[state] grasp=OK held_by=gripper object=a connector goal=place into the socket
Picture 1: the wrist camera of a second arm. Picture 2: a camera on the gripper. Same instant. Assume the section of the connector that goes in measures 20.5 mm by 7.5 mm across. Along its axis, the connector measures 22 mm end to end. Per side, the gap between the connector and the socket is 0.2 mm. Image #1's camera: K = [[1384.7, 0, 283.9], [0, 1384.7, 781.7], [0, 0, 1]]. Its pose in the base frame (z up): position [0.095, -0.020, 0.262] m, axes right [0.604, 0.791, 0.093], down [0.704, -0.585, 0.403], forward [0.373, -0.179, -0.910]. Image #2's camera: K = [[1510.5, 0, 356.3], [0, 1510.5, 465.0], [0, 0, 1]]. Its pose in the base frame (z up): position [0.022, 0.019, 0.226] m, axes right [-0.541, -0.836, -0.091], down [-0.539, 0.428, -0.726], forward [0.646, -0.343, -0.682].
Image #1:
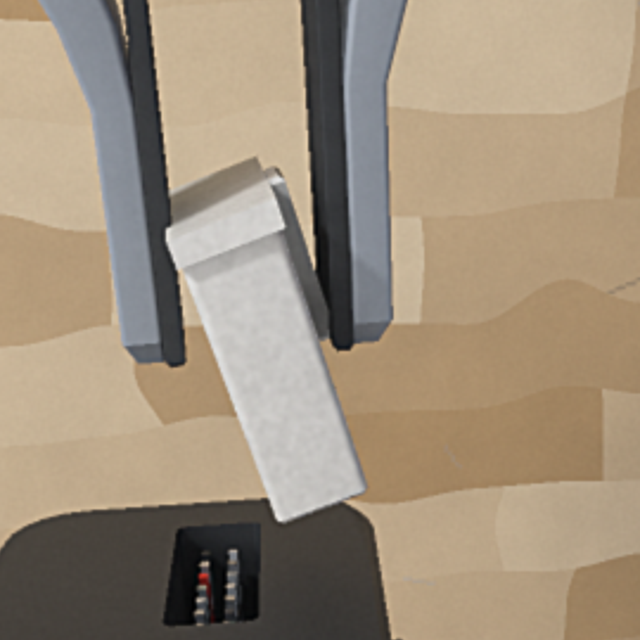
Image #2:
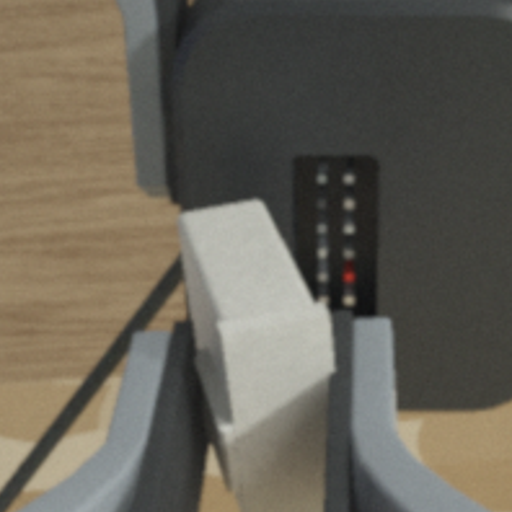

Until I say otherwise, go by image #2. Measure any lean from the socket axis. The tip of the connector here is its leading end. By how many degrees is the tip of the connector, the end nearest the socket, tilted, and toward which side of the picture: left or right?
15° to the left
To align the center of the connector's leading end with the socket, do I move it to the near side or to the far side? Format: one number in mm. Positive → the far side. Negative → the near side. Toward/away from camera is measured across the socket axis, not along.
-1.6
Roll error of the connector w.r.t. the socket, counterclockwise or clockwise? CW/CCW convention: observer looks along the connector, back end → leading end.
counterclockwise
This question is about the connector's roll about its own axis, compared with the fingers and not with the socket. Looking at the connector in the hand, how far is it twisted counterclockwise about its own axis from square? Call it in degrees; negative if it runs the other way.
0
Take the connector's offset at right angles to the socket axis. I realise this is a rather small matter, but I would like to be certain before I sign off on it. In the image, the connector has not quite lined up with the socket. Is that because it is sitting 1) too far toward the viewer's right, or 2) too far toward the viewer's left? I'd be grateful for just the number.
2
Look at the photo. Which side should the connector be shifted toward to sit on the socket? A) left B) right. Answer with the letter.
B
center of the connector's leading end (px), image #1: (311, 466)
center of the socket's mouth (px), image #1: (215, 570)
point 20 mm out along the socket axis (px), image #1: (190, 336)
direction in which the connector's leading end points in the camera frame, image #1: [0.33, 0.79, 0.51]
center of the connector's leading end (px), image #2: (232, 310)
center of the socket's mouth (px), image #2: (335, 260)
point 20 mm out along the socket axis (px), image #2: (331, 373)
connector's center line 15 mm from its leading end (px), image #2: (269, 398)
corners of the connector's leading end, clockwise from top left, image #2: (175, 213), (262, 197), (285, 399), (205, 415)
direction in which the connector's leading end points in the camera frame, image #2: [-0.26, -0.55, 0.79]
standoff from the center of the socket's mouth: 8.5 mm
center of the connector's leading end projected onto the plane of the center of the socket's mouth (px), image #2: (239, 266)
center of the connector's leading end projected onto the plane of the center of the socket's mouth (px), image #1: (317, 560)
